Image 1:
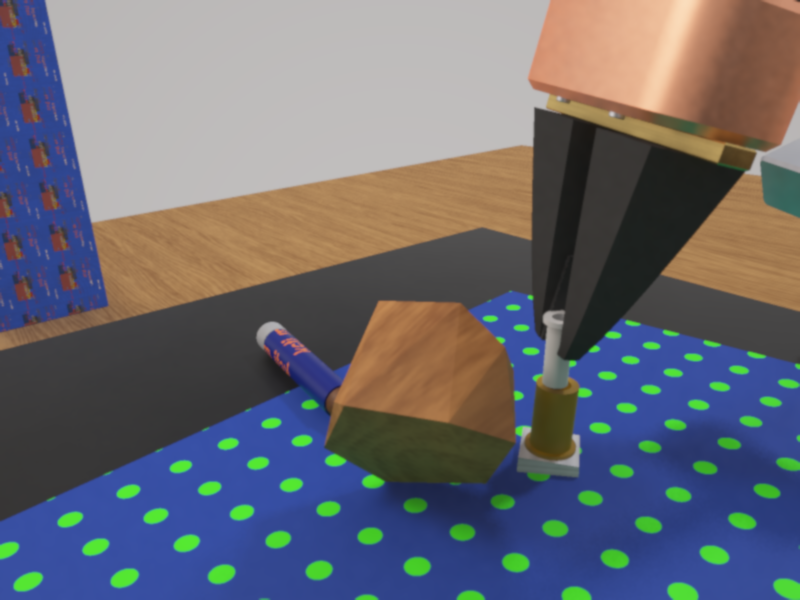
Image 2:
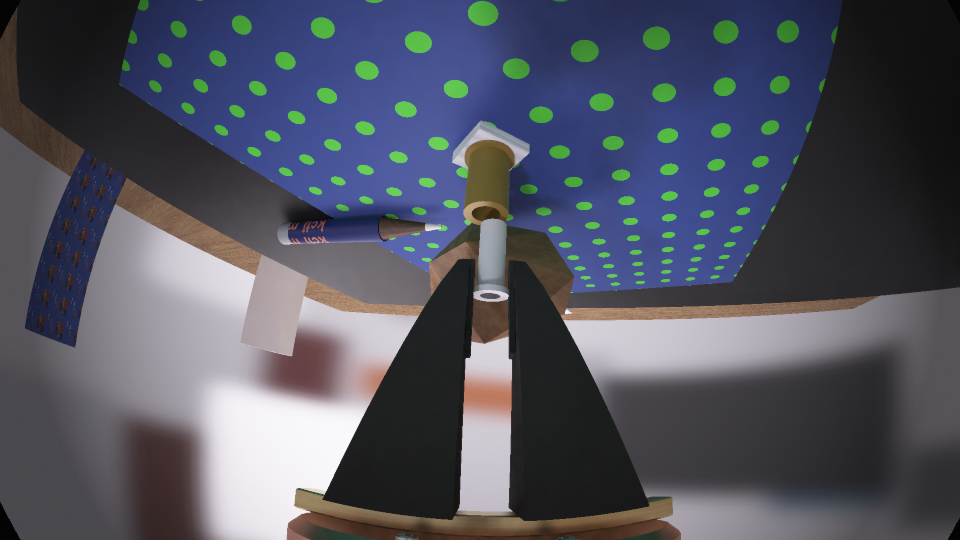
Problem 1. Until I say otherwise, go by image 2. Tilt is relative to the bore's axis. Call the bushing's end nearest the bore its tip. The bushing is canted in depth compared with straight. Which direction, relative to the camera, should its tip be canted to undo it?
Away from the camera
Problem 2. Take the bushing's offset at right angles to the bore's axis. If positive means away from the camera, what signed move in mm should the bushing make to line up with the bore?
-3 mm
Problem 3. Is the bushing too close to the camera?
No.
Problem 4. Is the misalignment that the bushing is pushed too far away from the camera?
Yes
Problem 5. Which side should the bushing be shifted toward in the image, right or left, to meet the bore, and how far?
Left, 3 mm
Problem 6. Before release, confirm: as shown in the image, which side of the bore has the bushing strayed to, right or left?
Right
